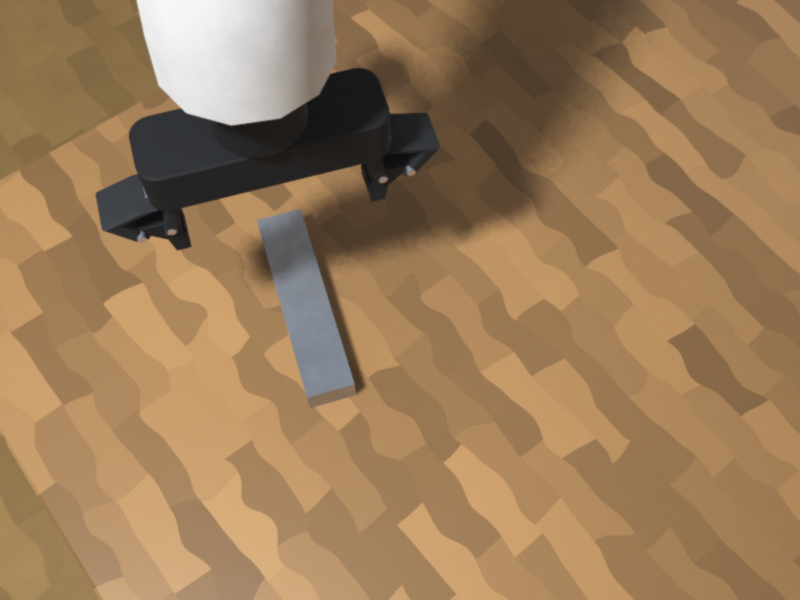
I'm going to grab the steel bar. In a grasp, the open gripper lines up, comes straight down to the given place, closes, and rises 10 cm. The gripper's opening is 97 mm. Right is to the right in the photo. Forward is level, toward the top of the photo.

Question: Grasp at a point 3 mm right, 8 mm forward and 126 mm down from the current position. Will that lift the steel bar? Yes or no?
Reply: Yes
